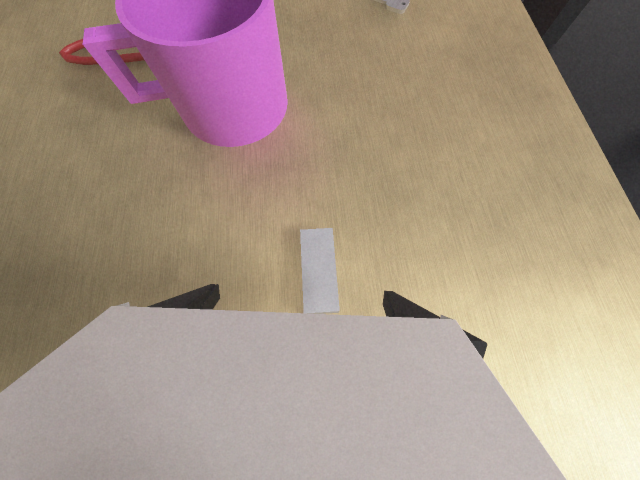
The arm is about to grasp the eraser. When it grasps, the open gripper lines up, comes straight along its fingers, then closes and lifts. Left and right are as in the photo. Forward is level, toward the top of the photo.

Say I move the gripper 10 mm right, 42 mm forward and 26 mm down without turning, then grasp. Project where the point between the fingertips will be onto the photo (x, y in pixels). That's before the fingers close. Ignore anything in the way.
(322, 229)

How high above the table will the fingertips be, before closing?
20 mm

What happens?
The fingers miss it, and close on air.

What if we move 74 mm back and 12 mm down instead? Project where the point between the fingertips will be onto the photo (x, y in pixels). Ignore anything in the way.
(298, 479)

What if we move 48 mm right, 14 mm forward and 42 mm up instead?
(437, 231)
